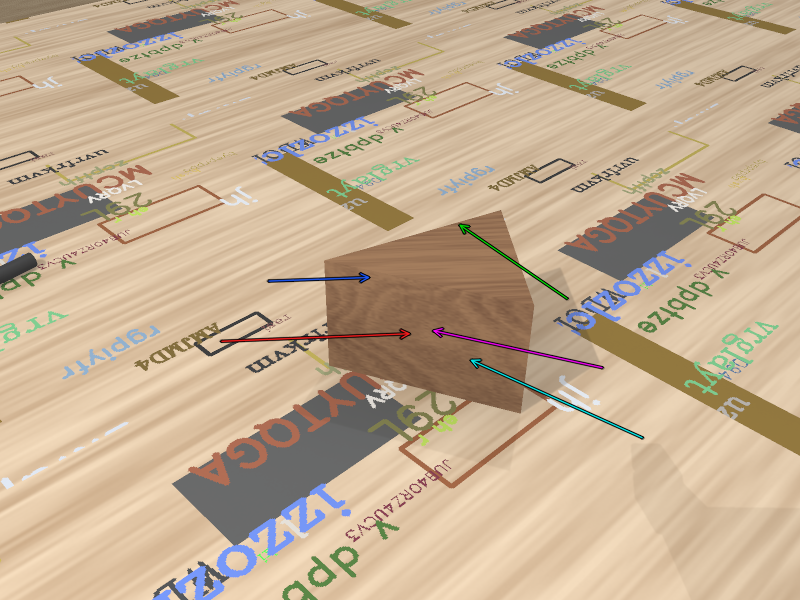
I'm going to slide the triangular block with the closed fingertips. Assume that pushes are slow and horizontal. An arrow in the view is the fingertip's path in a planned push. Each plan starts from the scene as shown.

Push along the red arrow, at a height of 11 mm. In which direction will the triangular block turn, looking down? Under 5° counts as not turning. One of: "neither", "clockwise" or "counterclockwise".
neither

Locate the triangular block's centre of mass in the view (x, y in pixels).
(449, 310)

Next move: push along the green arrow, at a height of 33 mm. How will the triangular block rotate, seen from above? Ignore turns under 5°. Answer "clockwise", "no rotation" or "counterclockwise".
counterclockwise
